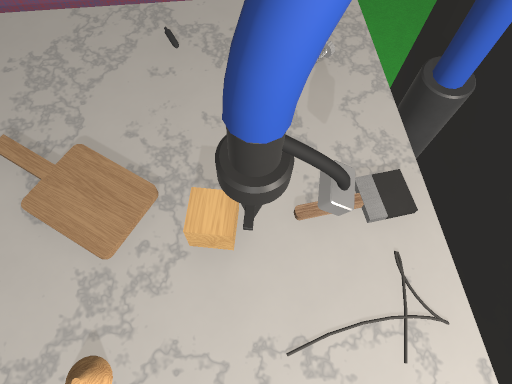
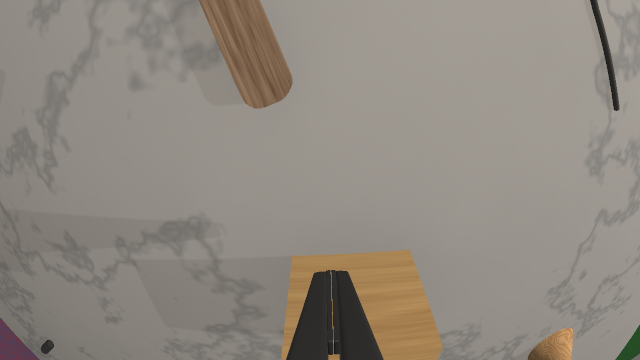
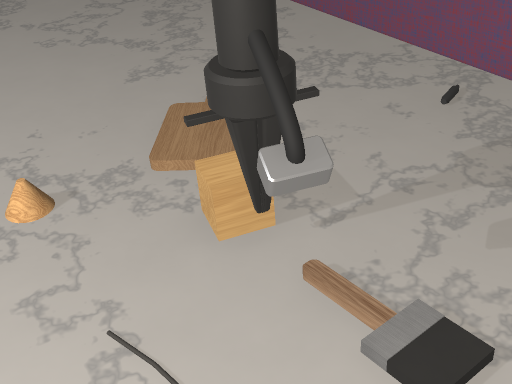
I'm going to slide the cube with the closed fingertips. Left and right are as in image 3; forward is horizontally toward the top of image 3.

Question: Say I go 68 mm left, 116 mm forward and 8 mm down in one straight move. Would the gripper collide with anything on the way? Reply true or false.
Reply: true
